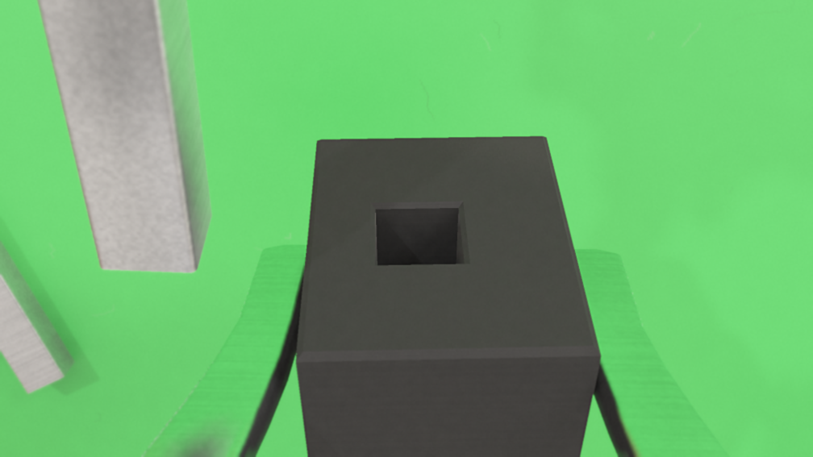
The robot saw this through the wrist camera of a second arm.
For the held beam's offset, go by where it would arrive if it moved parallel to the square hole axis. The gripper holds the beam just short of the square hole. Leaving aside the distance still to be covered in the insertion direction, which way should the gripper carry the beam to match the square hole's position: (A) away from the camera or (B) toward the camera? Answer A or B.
A
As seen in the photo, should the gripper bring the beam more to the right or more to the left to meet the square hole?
It should bring it more to the right.
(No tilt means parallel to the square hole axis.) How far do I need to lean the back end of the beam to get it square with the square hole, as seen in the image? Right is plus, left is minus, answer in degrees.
-3°
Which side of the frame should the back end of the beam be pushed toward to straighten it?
Left
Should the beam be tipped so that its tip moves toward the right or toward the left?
Its tip should move toward the right.
